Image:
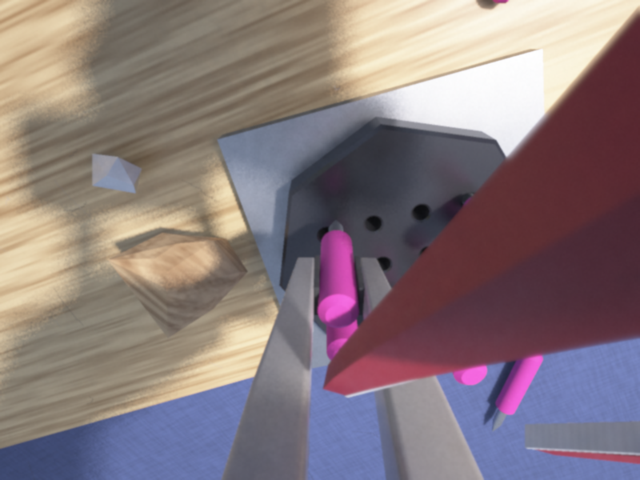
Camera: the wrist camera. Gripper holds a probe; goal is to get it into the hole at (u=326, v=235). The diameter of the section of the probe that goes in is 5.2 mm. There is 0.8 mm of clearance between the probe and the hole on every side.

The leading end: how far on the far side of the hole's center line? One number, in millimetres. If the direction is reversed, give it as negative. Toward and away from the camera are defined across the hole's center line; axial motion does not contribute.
-6

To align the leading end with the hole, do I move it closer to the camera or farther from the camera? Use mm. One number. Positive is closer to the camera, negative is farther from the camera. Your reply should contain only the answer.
-6

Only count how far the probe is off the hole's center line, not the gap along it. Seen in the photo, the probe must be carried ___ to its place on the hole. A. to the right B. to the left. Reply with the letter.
B

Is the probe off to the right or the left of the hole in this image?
The right
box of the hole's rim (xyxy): [318, 228, 335, 243]
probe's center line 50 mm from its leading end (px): (337, 290)
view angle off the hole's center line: 26°
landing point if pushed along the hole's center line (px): (335, 220)
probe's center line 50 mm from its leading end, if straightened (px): (340, 291)
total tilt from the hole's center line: 1°
